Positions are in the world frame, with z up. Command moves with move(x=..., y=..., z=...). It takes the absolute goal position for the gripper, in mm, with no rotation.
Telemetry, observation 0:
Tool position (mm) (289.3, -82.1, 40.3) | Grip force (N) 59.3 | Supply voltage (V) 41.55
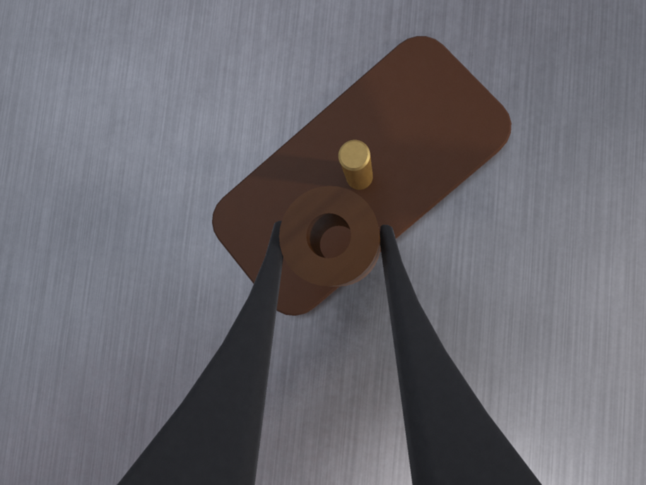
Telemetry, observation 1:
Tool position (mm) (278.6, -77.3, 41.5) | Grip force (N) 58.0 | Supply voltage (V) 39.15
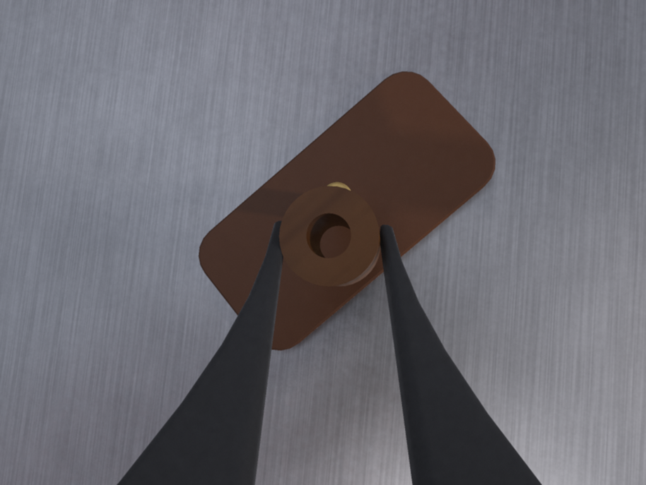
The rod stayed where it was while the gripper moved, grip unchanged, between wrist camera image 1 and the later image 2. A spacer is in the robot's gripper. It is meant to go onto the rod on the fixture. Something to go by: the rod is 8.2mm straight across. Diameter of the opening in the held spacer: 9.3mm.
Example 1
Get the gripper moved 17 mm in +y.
move(x=278.6, y=-60.3, z=41.5)
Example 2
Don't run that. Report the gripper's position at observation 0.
(289.3, -82.1, 40.3)
